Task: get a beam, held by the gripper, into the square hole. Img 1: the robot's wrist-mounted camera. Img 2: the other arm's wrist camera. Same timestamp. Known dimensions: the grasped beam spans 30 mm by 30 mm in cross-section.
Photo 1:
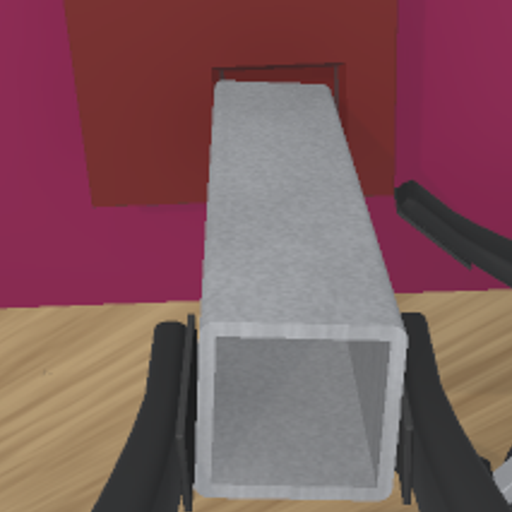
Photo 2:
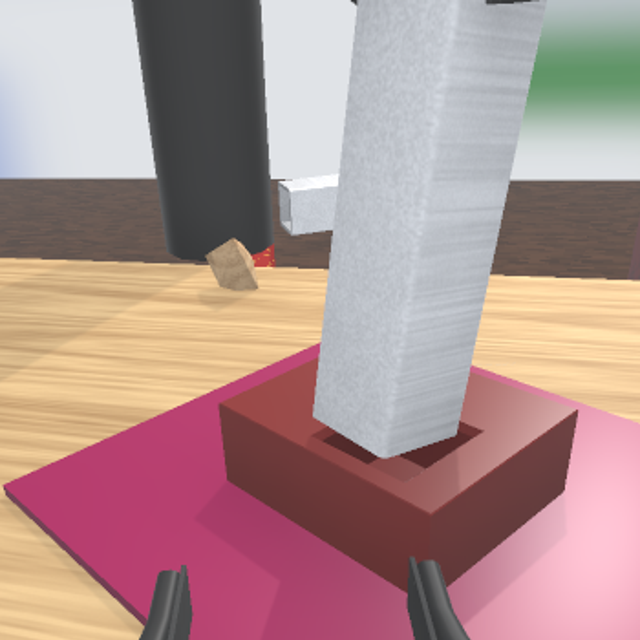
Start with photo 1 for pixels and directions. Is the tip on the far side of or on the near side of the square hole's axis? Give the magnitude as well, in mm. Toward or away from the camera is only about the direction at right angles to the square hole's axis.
Far side, 2 mm
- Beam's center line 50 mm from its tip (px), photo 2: (412, 246)
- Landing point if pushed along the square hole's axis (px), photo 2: (383, 432)
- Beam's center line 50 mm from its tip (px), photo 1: (278, 212)
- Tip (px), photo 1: (270, 137)
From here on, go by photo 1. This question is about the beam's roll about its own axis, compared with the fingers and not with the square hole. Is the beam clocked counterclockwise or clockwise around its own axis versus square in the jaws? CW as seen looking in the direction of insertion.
Clockwise
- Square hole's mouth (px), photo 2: (396, 433)
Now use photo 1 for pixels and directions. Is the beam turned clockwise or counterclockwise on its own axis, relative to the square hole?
Clockwise
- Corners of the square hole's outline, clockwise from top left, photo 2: (320, 435), (390, 396), (474, 431), (404, 476)
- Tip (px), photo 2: (384, 424)
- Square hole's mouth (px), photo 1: (281, 125)
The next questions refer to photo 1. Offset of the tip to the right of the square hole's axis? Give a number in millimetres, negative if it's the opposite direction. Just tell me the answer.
-3
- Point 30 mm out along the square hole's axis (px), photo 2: (399, 335)
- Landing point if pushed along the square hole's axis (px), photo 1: (270, 132)
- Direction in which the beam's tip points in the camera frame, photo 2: [-0.08, 0.89, 0.45]
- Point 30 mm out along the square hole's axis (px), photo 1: (283, 182)
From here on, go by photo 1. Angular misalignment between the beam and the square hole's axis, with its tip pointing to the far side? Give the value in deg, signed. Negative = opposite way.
9
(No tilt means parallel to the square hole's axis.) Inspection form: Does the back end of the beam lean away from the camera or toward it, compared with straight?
The back end leans 9° toward the camera.
